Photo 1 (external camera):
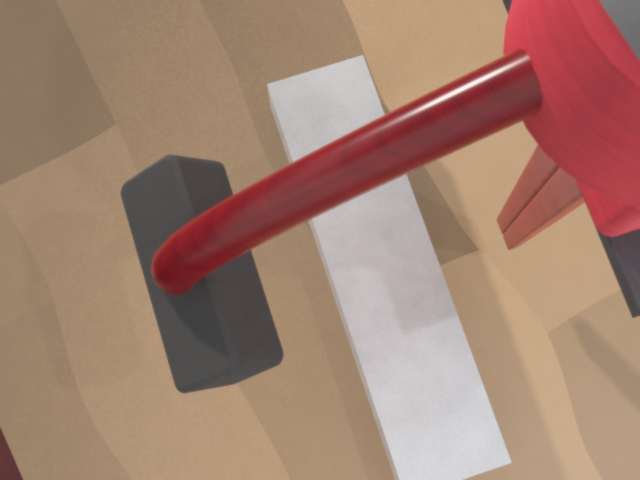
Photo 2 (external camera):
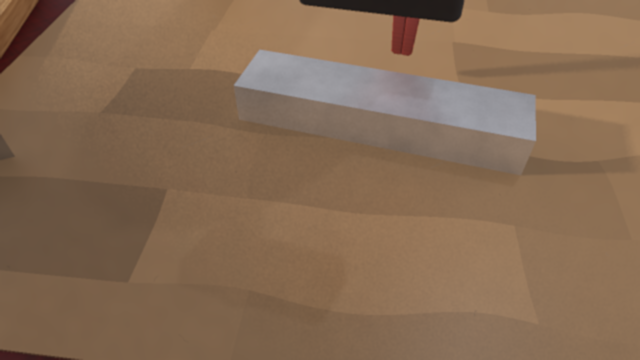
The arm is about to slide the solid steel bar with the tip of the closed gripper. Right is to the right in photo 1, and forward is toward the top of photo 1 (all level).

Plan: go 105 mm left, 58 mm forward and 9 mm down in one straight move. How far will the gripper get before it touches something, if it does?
About 45 mm
